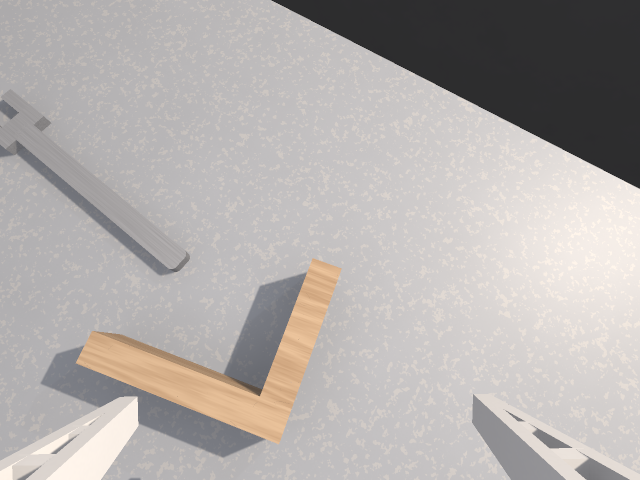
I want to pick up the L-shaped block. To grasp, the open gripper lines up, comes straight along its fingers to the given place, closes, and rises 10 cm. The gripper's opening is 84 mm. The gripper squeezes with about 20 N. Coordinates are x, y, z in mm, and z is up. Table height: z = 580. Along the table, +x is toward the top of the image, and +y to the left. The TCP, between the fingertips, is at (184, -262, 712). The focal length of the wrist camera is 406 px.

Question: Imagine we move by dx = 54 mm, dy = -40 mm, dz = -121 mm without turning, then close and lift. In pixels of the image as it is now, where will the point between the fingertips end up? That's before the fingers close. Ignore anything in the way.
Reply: (376, 283)

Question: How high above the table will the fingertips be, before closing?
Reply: 10 mm

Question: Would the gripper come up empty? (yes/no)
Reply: yes

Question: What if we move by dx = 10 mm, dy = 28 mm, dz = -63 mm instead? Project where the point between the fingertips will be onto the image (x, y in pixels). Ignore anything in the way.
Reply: (239, 365)

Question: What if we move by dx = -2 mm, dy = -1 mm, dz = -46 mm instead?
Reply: (310, 400)

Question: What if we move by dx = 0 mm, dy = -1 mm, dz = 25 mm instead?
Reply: (310, 426)

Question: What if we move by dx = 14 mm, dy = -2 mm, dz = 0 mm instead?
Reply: (315, 350)

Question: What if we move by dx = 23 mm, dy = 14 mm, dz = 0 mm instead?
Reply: (256, 318)

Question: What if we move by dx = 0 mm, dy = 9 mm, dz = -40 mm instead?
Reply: (281, 395)

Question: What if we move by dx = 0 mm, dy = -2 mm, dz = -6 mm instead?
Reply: (315, 407)
